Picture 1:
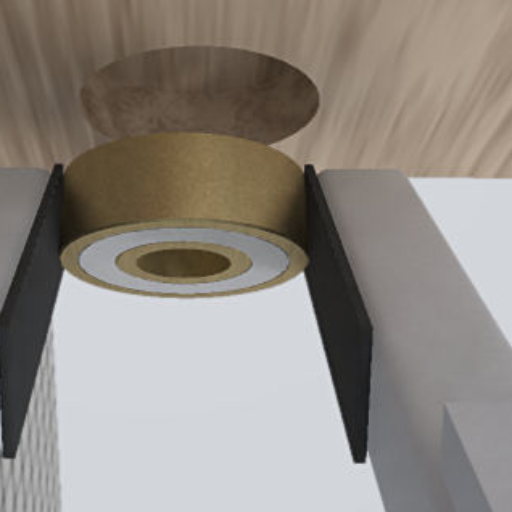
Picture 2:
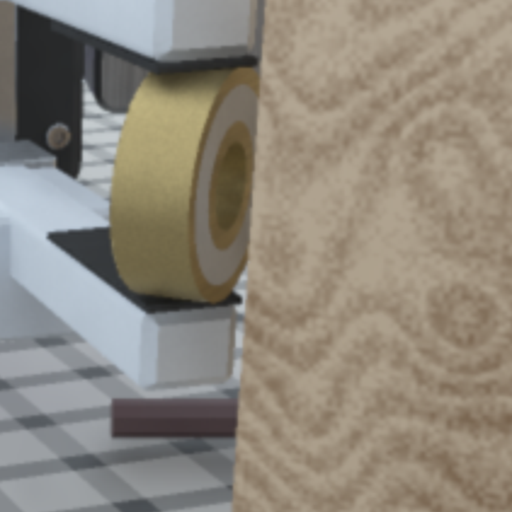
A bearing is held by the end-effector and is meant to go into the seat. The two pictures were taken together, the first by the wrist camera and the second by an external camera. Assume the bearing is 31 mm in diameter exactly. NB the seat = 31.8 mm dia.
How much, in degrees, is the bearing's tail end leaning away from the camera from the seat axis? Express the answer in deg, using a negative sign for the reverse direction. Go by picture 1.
0
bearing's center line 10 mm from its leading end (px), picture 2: [158, 179]
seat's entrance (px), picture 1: [198, 106]
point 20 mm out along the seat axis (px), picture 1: [199, 253]
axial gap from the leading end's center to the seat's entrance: 9.8 mm
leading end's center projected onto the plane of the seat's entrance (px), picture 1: [183, 115]
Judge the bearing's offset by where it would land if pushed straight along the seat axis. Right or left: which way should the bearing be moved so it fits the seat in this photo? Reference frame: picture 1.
right
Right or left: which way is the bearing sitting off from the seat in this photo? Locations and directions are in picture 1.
left
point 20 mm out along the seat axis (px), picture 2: [165, 160]
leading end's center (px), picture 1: [183, 183]
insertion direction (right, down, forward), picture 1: [0.02, -0.87, 0.50]
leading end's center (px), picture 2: [231, 186]
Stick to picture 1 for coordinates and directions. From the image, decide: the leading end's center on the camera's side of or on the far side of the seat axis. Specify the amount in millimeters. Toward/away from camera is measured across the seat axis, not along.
far side, 2.6 mm
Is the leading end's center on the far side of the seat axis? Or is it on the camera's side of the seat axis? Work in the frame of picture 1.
far side
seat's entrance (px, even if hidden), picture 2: [313, 174]
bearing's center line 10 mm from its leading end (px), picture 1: [183, 259]
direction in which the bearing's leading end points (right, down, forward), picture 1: [0.02, -0.87, 0.50]
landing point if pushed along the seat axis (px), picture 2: [305, 193]
